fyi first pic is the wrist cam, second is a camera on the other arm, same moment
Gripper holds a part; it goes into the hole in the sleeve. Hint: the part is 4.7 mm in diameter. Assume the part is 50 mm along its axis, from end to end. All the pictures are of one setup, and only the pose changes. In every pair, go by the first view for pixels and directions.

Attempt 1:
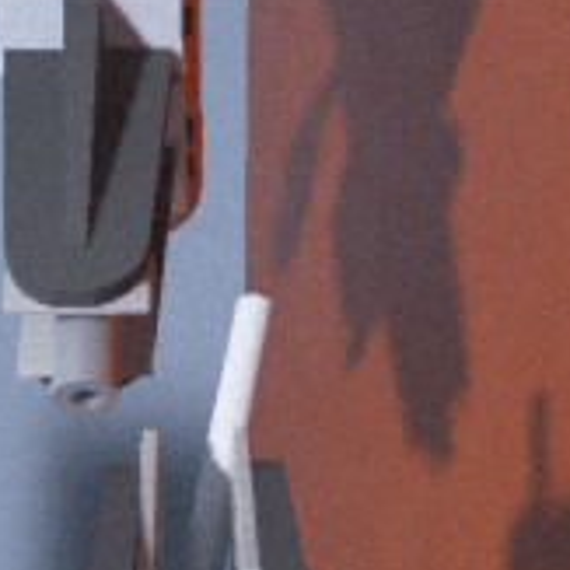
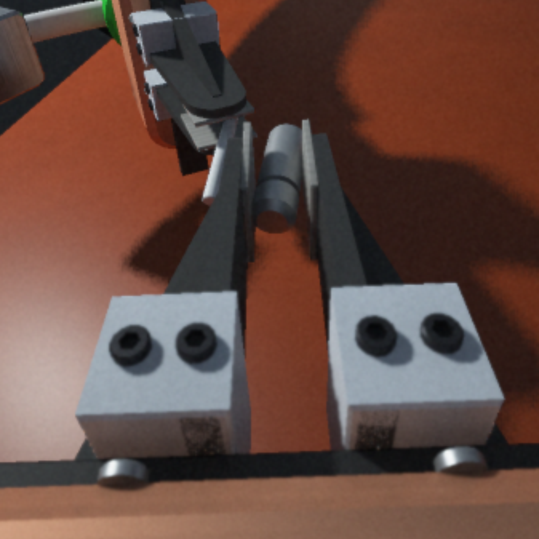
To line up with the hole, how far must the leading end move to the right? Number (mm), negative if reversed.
-23
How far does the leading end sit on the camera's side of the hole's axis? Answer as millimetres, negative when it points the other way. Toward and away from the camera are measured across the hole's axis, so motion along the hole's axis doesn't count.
25
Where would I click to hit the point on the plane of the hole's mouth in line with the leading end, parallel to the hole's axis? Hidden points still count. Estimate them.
(256, 296)

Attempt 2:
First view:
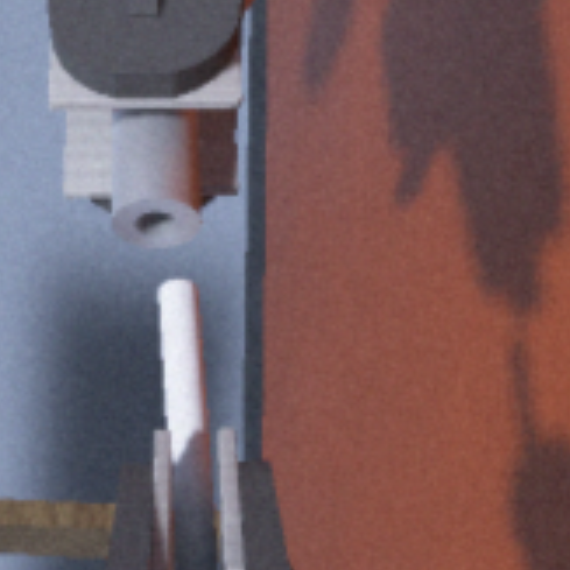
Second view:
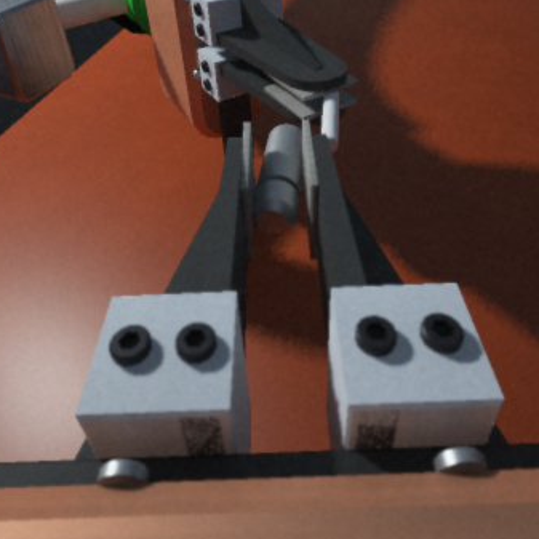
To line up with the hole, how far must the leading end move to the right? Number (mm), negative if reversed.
-2
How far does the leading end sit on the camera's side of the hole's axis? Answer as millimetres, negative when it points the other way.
-11
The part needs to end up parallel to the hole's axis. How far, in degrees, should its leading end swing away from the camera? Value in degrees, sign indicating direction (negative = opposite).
-1
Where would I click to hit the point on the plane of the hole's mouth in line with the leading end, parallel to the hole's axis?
(178, 273)

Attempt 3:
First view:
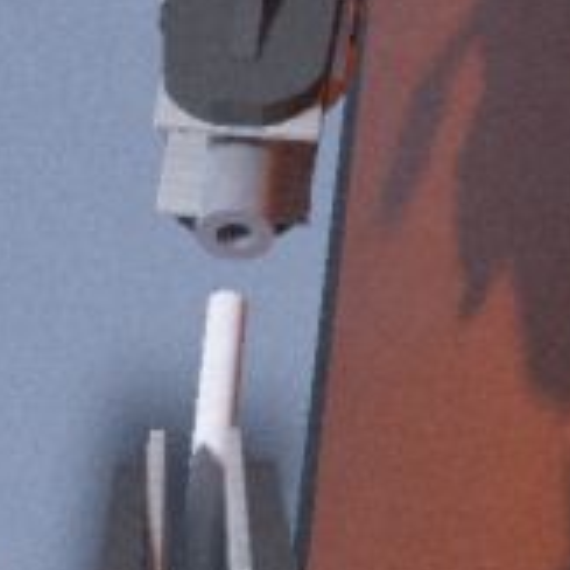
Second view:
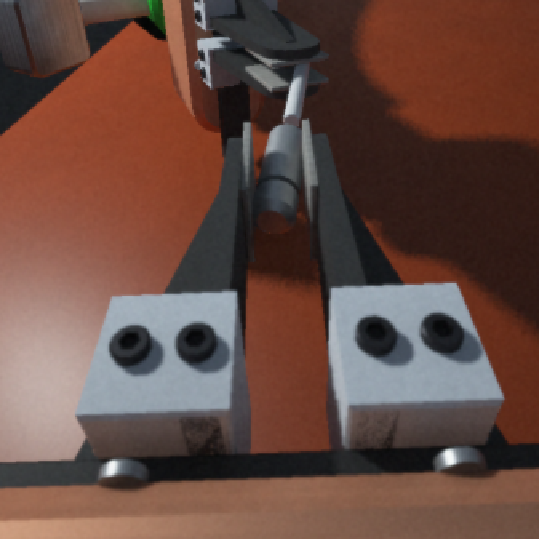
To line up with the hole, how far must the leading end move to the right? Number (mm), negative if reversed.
0
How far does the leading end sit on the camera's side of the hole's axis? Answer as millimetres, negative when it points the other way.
0
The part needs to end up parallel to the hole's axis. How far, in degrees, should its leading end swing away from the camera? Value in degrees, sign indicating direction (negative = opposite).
0
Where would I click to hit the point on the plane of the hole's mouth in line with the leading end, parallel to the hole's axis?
(235, 236)

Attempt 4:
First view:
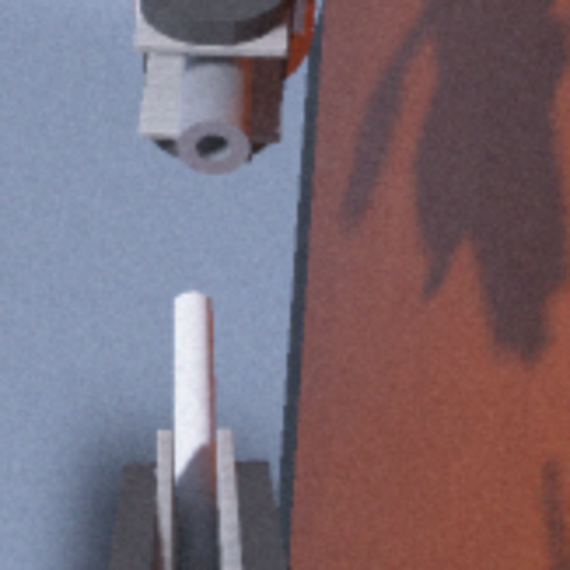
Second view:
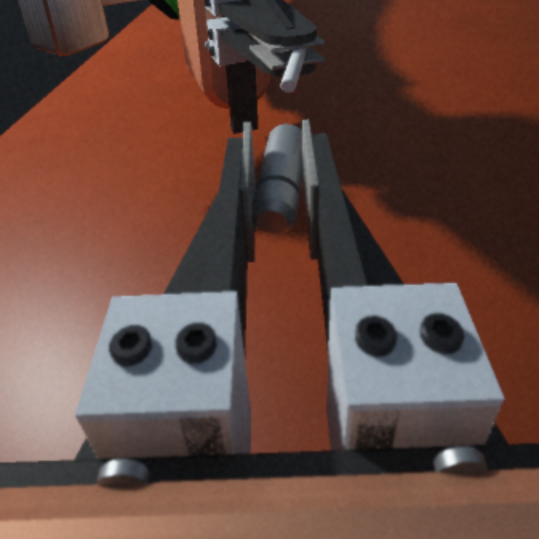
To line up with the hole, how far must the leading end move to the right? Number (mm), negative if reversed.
1
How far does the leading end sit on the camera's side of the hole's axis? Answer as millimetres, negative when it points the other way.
3
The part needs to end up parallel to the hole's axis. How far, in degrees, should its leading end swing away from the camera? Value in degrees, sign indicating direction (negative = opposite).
1
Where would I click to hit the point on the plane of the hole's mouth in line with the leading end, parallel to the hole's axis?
(203, 131)
